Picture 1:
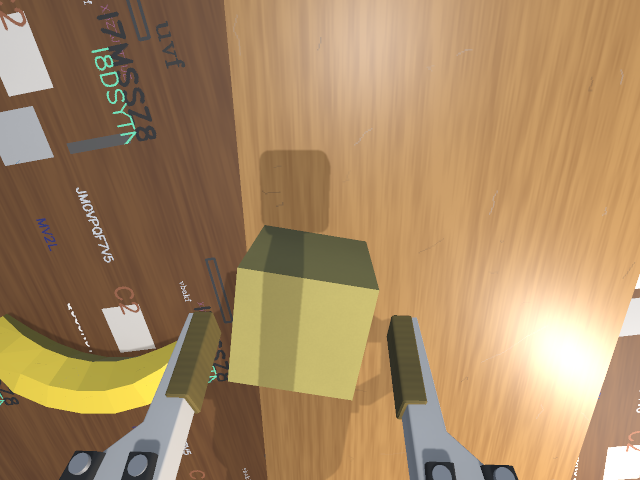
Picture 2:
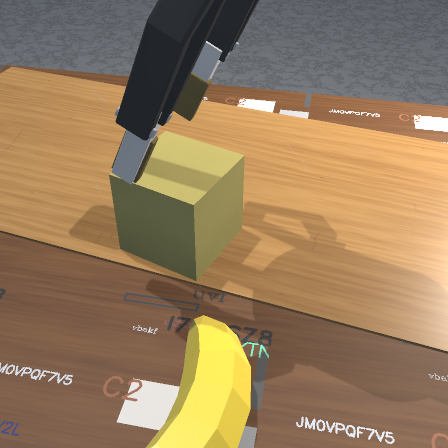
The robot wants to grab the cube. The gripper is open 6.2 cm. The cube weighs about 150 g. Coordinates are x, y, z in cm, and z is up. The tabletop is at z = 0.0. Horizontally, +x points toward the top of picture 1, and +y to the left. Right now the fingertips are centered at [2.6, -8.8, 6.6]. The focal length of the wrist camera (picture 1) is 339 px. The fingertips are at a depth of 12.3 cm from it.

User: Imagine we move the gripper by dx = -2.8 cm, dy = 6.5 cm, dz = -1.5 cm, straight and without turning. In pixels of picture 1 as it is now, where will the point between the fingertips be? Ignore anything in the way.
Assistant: [158, 356]

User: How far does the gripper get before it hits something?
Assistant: About 4.0 cm
